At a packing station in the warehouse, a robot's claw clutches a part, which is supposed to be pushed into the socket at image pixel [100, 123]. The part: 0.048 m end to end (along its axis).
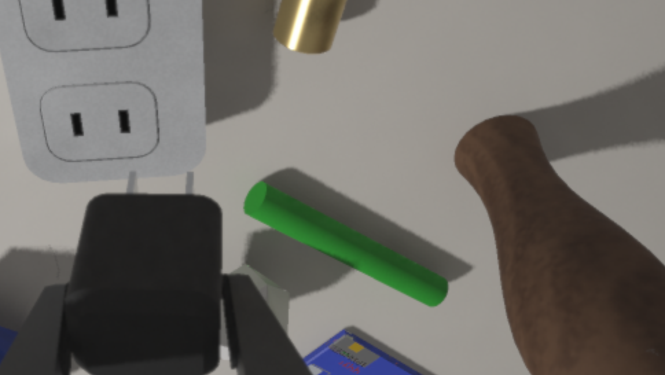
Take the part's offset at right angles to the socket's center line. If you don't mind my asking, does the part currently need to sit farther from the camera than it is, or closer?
farther
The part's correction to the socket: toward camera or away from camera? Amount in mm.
Away from camera, 10.8 mm.
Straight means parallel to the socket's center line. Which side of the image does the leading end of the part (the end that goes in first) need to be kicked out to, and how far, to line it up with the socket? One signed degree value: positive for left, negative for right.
6°
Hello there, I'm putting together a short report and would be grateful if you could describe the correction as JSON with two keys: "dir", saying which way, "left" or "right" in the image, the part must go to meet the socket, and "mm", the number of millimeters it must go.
{"dir": "left", "mm": 15.0}
